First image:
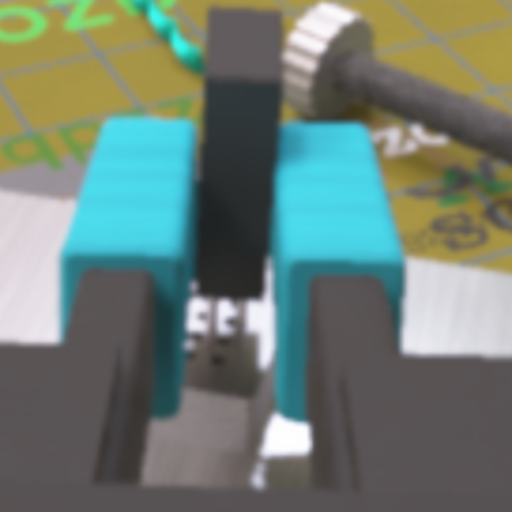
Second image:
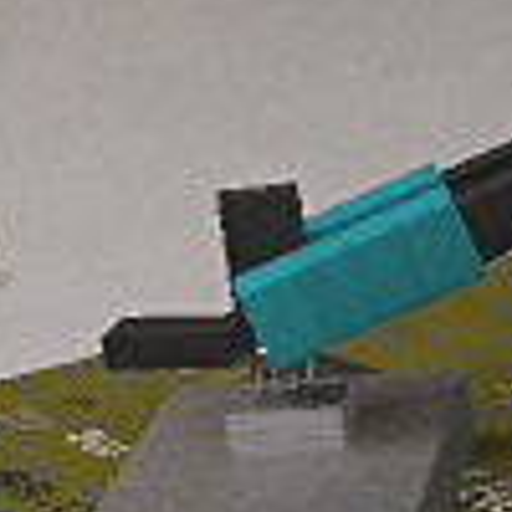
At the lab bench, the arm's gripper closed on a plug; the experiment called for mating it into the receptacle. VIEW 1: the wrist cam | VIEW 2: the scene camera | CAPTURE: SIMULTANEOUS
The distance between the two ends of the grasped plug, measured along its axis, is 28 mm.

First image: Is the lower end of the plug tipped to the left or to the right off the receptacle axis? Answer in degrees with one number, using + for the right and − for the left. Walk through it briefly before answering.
Lower end at x=226, y=317
20 mm back along its center line: x=239, y=129
If it were straight, that would be at x=230, y=129
The difference has a component of 8.2 px to the right
At about 12.32 px/mm, that's 8.2 / 12.32 = 0.7 mm
Its back end leans asin(0.7 / 20) = 2° that way, so its lower end points to the left
Final answer: -2
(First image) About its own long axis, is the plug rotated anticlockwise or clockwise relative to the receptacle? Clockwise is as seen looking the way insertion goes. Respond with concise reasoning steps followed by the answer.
Across its lower end, its midline runs from x=207, y=316 to x=245, y=318
Matched to the receptacle, that would run from x=207, y=314 to x=245, y=321
So it's rolled about 13° anticlockwise
Final answer: anticlockwise
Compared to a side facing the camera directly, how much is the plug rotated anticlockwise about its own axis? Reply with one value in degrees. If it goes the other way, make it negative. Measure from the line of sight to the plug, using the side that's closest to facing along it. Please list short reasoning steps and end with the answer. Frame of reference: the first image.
Across its lower end, its midline runs from x=207, y=316 to x=245, y=318
Square to the camera, that would run from x=207, y=316 to x=245, y=319
So it's rolled about 1° anticlockwise
Final answer: 1
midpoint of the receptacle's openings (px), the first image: x=213, y=328
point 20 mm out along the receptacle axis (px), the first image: x=217, y=141
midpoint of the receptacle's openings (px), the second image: x=288, y=397
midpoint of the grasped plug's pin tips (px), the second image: x=286, y=387
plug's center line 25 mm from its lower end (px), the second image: x=260, y=214
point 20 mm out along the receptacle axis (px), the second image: x=268, y=261
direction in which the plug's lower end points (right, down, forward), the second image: [0.06, 0.93, 0.36]
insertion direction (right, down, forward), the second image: [0.05, 0.92, 0.39]
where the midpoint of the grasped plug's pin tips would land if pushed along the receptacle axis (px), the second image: x=287, y=395
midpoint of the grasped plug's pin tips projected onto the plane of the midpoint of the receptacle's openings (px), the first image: x=226, y=328
